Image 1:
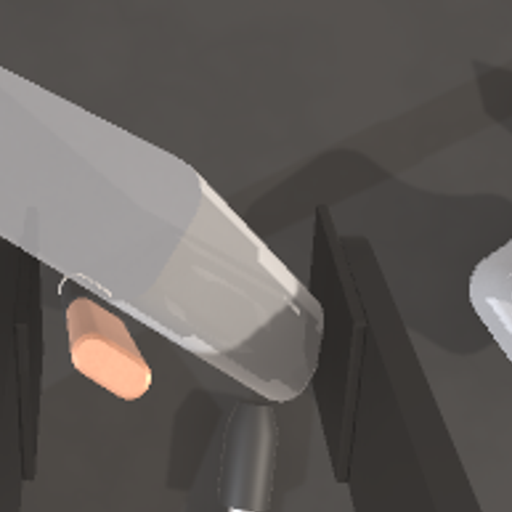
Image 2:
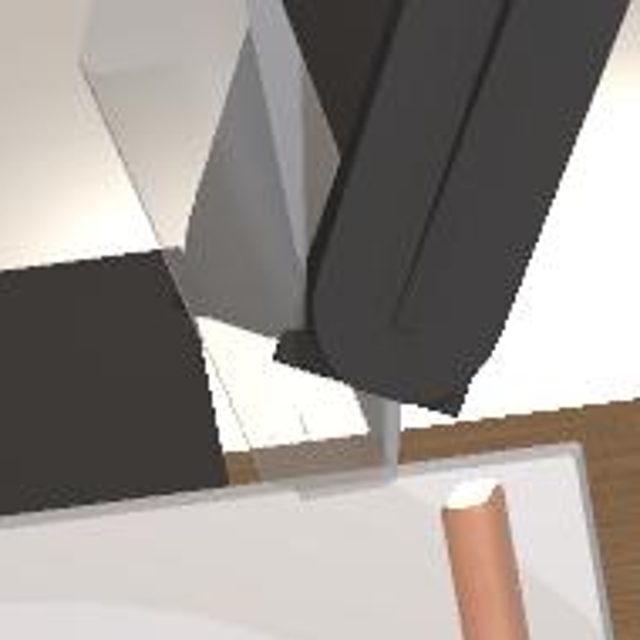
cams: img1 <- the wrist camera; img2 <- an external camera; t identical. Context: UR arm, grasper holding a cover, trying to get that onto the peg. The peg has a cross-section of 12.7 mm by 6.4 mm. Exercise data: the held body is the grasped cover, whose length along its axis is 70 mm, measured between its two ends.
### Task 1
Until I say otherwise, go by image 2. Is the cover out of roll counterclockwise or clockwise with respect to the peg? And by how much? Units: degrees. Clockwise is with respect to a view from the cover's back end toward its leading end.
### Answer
1° counterclockwise

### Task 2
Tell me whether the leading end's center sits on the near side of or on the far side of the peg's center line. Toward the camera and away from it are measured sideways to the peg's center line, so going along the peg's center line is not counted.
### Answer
far side

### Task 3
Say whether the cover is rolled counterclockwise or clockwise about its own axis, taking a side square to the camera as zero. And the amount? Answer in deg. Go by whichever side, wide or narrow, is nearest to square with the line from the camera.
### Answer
19° clockwise

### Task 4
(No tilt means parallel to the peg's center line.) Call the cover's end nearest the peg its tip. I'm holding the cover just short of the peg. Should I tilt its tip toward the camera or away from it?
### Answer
Toward the camera.

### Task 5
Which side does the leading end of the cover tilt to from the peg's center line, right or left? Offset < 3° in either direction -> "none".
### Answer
right

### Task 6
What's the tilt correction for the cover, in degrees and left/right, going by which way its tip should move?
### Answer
8° left

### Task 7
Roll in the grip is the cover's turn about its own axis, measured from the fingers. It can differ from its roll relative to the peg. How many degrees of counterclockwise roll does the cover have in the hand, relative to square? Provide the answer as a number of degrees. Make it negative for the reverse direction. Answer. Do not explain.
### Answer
-34
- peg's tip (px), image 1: (111, 366)
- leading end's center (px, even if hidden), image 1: (226, 316)
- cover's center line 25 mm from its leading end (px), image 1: (172, 275)
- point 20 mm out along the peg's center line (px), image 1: (118, 387)
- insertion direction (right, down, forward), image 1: [0.02, 0.01, 1.00]
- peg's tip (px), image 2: (471, 493)
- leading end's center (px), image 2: (352, 441)
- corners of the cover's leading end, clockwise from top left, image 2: (311, 398), (404, 382), (396, 486), (299, 502)
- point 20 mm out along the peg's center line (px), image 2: (442, 327)
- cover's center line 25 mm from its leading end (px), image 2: (289, 287)
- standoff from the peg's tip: 5.6 mm
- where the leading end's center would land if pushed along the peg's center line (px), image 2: (361, 486)
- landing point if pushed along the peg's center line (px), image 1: (220, 312)

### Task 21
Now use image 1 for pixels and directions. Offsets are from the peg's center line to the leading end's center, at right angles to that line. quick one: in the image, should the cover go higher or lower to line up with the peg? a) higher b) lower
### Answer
b

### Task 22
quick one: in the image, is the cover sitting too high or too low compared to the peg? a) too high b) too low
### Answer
a
